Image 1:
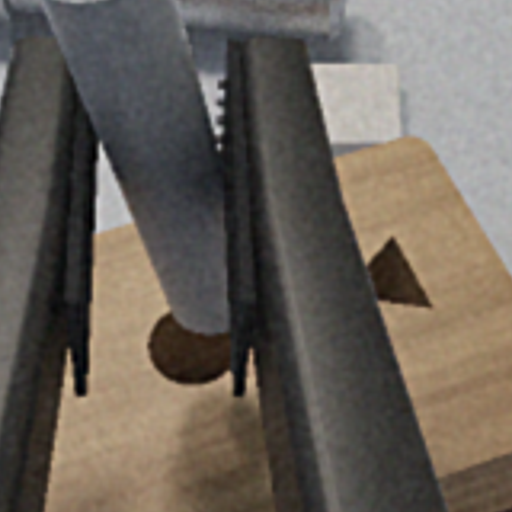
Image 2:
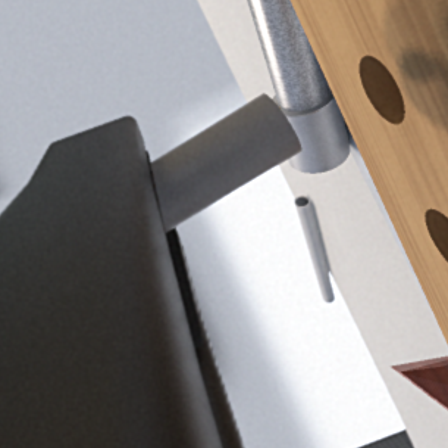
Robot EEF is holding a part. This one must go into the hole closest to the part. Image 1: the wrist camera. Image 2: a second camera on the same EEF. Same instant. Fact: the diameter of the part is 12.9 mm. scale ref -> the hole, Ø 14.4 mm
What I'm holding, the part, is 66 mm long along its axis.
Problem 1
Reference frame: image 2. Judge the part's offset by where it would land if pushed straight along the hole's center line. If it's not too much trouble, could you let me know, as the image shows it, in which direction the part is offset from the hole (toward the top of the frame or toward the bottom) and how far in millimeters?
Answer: Toward the top of the frame, 2.3 mm

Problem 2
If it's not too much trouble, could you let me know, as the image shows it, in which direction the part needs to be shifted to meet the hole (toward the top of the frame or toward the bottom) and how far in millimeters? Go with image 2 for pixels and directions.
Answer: Toward the bottom of the frame, 2.3 mm

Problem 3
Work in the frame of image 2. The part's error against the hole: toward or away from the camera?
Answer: Toward

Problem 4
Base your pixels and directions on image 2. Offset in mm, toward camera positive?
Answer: 4.9 mm

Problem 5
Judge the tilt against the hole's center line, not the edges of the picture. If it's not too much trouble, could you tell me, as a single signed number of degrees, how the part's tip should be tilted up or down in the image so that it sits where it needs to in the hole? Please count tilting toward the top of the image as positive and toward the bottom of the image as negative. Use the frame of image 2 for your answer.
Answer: -7°
